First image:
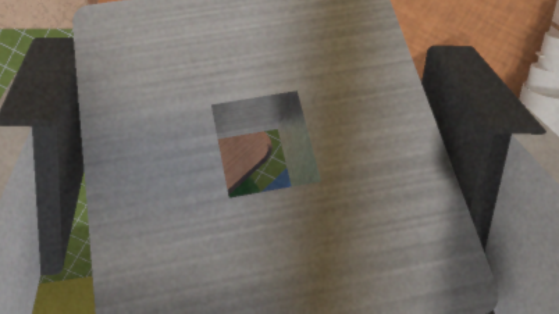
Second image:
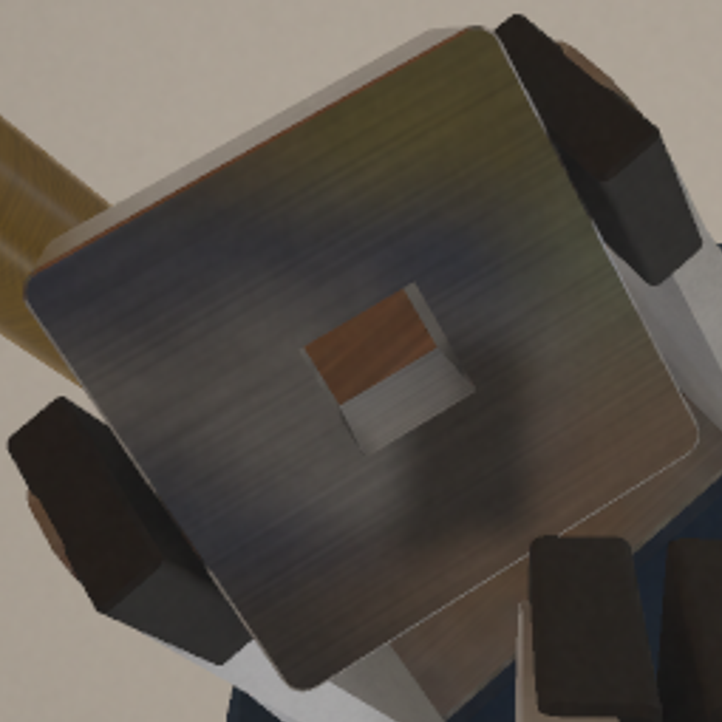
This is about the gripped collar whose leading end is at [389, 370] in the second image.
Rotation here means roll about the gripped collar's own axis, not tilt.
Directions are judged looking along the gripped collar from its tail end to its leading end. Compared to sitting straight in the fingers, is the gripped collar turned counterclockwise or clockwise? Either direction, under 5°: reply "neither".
Counterclockwise
